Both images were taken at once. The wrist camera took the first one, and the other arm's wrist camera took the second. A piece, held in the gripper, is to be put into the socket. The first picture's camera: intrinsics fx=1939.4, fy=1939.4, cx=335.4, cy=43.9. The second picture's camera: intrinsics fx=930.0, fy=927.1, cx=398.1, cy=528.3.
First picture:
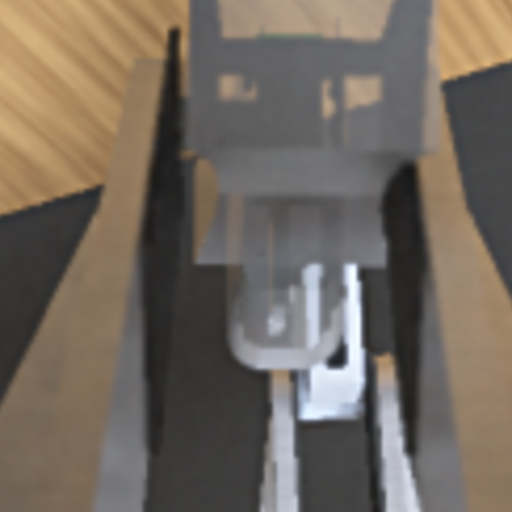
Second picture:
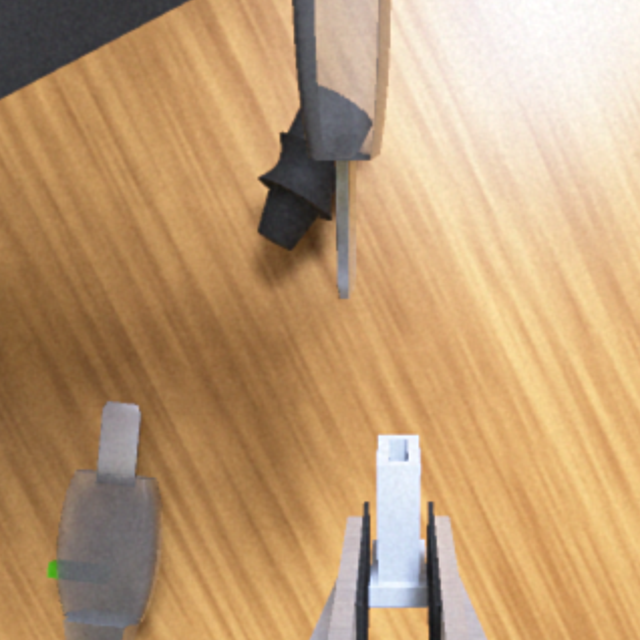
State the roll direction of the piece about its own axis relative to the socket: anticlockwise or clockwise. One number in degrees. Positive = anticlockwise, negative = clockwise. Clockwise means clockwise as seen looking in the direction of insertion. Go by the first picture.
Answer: -3.3

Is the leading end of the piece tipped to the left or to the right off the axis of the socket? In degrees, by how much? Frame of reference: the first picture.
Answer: 0.9° left

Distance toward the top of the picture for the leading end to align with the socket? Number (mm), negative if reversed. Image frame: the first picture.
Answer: 1

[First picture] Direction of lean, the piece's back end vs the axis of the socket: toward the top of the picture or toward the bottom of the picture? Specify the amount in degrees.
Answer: 0.6° down

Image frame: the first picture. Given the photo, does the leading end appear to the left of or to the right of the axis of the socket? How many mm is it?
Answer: 8 mm left

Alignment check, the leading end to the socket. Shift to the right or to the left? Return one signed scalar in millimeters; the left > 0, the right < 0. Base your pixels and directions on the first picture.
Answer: -8

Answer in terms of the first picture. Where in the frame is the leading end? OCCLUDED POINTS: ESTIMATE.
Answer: (274, 290)

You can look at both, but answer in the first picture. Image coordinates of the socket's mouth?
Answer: (334, 323)

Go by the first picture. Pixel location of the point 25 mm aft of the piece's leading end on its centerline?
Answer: (280, 252)

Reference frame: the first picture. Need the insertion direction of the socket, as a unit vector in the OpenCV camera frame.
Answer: [-0.04, 0.31, 0.95]

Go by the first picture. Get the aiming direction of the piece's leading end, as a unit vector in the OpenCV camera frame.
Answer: [-0.06, 0.29, 0.95]

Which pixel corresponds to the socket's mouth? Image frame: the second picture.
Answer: (398, 449)

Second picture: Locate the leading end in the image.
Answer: (347, 293)

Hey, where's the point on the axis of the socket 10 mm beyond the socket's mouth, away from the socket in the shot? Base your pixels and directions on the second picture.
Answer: (398, 395)

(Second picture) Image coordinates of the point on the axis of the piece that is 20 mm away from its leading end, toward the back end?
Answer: (346, 164)

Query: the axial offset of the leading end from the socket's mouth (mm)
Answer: 27

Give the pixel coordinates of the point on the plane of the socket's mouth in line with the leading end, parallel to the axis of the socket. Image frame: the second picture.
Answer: (350, 449)

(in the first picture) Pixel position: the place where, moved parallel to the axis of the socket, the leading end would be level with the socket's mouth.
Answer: (272, 327)

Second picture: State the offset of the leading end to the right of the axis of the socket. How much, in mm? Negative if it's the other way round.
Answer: -9

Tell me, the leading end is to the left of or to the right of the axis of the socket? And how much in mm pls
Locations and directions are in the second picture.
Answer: 9 mm left
